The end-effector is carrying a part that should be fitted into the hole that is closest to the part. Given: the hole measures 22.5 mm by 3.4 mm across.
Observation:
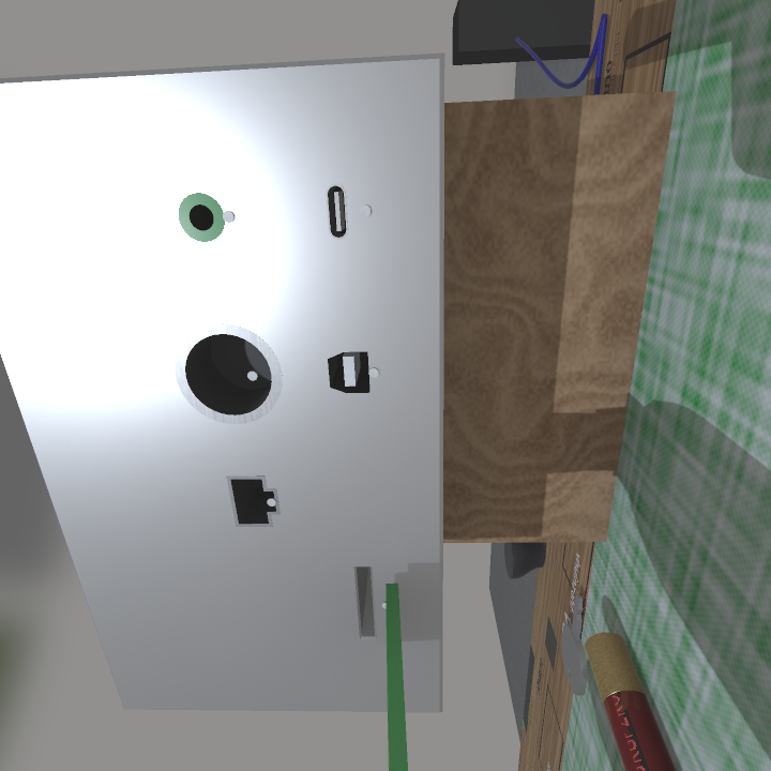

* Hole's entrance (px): [365, 604]
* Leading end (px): [392, 619]
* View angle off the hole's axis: 46°
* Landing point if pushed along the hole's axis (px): [392, 608]
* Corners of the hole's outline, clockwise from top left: [356, 568], [370, 568], [374, 638], [361, 638]

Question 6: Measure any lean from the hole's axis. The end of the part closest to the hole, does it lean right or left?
It leans left.

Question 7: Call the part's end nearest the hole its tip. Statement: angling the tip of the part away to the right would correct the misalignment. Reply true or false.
true
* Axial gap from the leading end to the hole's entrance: 3.2 mm

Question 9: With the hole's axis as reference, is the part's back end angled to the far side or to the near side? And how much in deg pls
Near side, 2°

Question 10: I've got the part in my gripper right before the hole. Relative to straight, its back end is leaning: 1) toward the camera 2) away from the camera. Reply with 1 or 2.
1
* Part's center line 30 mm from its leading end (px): [396, 748]
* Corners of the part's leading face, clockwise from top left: [385, 582], [398, 582], [398, 653], [386, 653]
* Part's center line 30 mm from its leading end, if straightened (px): [387, 751]
